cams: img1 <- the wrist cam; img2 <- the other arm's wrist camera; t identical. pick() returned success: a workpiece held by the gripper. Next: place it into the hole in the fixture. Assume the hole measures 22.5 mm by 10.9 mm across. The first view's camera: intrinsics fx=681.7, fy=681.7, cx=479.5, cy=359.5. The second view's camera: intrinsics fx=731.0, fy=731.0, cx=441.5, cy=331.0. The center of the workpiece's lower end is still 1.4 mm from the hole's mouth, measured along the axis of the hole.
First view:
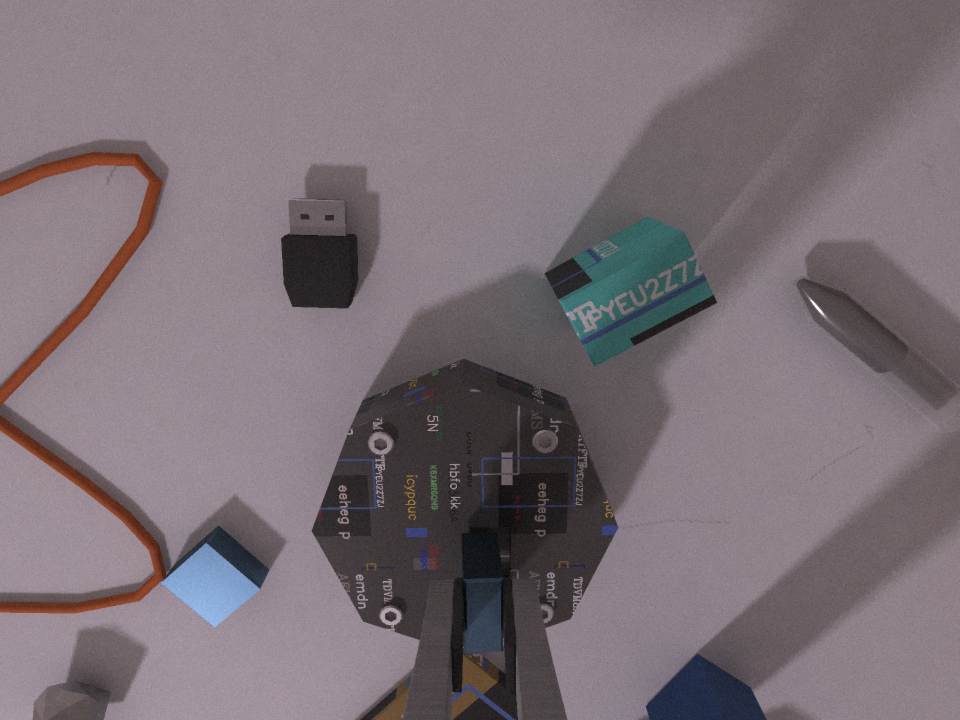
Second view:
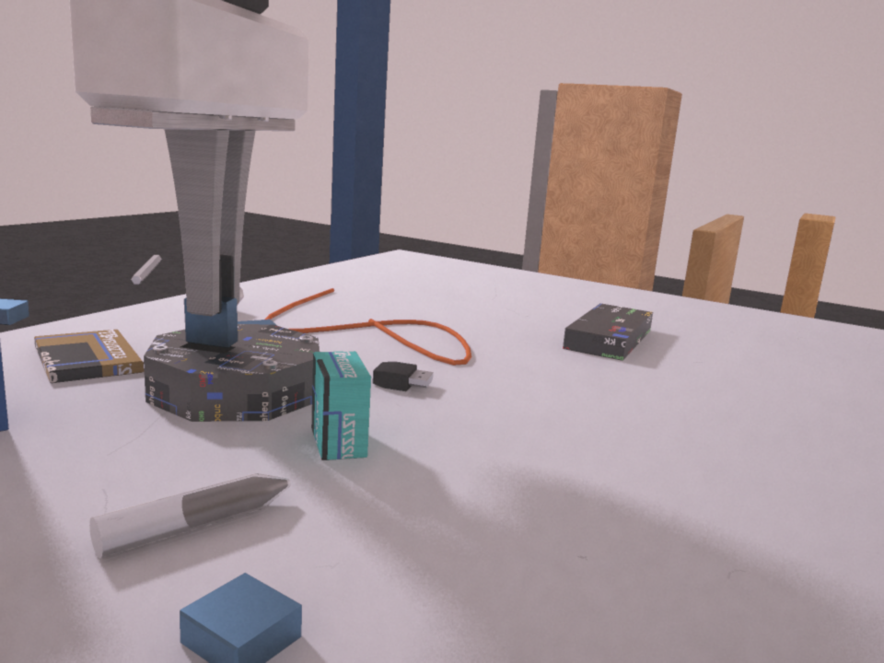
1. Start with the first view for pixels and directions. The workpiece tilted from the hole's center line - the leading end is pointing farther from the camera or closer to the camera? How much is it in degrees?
0°
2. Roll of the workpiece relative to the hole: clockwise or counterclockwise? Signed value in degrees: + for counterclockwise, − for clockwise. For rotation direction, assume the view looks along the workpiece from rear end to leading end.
0
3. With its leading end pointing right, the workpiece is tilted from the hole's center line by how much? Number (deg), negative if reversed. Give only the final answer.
-3
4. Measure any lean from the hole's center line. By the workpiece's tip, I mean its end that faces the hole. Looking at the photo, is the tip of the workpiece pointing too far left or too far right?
It's pointing too far left.
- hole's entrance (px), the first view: (490, 564)
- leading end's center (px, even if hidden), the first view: (479, 565)
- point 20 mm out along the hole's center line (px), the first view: (492, 612)
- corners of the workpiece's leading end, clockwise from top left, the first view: (463, 533), (494, 532), (494, 596), (465, 597)
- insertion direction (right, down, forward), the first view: [0.00, -0.30, 0.95]
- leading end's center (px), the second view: (212, 342)
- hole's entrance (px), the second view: (207, 347)
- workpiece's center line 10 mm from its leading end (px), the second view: (211, 321)
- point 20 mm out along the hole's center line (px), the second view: (207, 304)
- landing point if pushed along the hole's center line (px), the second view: (212, 345)
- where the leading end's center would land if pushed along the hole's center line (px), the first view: (479, 562)
